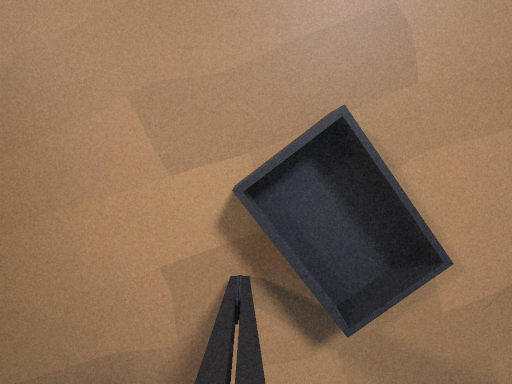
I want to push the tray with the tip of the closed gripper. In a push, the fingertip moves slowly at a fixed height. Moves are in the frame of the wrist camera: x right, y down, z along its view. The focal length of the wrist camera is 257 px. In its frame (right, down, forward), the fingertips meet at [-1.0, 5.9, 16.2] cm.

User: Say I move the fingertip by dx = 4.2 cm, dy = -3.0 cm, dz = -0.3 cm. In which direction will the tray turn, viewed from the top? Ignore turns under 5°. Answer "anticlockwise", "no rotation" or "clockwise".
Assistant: no rotation

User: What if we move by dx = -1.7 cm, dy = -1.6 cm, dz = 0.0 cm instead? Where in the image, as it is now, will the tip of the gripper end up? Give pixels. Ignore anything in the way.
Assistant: [213, 259]
